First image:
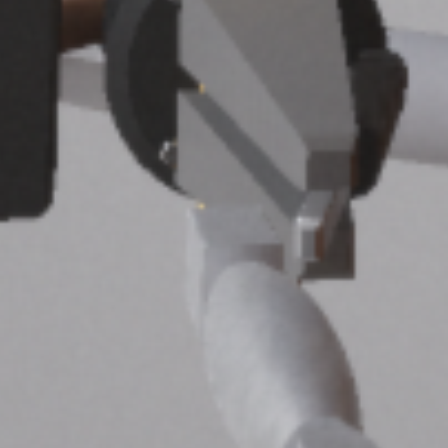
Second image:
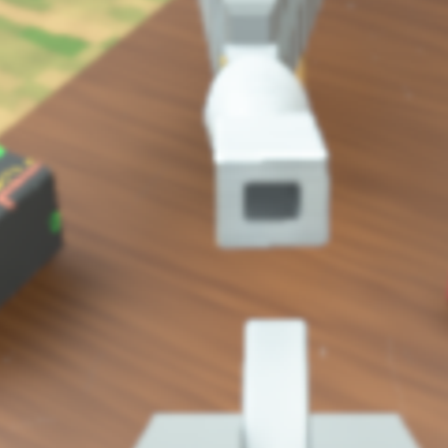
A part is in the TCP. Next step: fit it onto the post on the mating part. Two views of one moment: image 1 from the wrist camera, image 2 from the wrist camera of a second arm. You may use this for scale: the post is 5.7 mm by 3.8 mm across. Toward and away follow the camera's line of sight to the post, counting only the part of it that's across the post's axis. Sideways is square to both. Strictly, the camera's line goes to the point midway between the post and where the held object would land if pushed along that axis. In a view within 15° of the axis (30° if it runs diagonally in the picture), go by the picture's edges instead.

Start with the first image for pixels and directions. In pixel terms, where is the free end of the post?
(308, 242)
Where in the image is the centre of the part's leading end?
(222, 251)
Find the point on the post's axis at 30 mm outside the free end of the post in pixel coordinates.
(268, 333)
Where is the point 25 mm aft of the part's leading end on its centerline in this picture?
(252, 316)
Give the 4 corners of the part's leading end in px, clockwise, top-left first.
(187, 207), (260, 204), (257, 294), (184, 299)
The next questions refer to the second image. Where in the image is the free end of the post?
(276, 330)
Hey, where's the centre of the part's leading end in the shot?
(272, 201)
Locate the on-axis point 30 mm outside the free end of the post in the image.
(276, 152)
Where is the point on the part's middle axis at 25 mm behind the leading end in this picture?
(262, 140)
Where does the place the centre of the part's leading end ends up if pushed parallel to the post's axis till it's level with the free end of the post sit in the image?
(272, 242)
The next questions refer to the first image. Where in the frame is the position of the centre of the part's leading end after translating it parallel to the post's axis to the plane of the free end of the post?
(232, 235)
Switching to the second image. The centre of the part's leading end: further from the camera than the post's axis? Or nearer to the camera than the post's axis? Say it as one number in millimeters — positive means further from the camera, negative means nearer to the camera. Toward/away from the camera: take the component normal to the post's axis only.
-10
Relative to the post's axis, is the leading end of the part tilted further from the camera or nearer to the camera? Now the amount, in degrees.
19° nearer
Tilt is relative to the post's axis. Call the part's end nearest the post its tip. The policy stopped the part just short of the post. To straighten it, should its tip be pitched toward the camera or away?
Its tip should be pitched away from the camera.
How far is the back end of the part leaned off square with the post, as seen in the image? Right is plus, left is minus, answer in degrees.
-3°
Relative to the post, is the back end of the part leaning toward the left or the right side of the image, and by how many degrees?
Toward the left side, 3 degrees
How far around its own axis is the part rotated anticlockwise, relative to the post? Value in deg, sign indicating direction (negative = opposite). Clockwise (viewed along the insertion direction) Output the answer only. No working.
0
